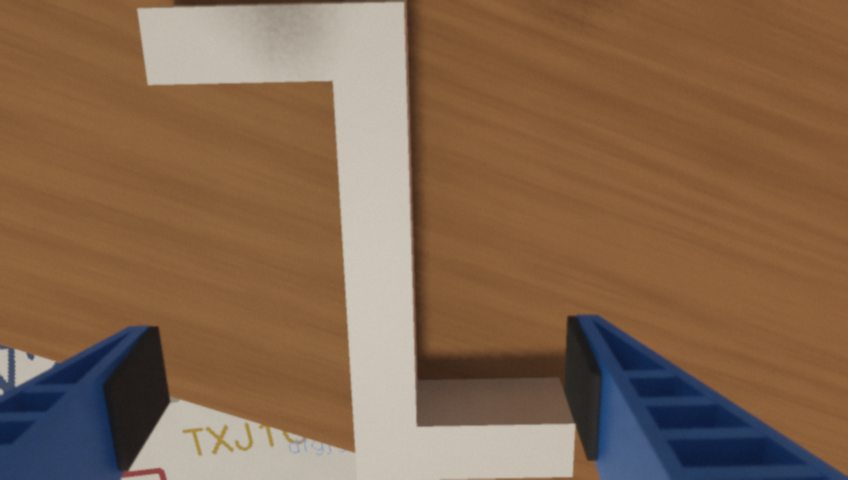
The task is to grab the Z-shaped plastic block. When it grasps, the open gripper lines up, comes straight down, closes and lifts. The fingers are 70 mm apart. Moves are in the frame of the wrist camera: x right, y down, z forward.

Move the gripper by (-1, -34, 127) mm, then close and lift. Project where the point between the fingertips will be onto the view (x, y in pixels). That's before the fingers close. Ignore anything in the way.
(391, 200)

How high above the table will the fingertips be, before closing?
18 mm

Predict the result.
It's held firmly, and lifts cleanly.

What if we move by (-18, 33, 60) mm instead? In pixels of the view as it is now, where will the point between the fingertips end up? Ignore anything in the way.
(313, 452)

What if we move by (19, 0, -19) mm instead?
(480, 379)
